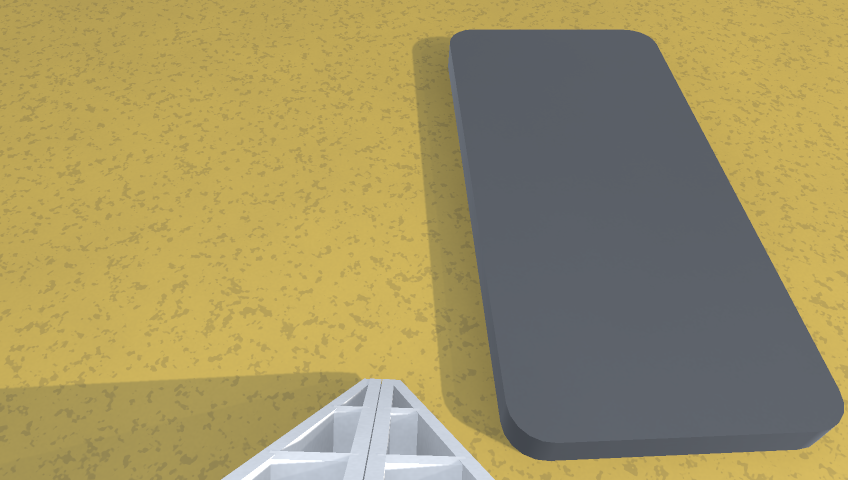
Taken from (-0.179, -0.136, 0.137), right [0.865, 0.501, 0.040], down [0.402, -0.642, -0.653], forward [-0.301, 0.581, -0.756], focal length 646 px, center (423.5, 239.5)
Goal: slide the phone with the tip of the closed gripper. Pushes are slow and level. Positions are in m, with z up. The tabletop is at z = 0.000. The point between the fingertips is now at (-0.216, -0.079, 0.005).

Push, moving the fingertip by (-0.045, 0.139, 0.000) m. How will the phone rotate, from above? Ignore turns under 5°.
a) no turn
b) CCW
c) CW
c

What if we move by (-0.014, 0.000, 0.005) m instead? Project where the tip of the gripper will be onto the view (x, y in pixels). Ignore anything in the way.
(326, 353)
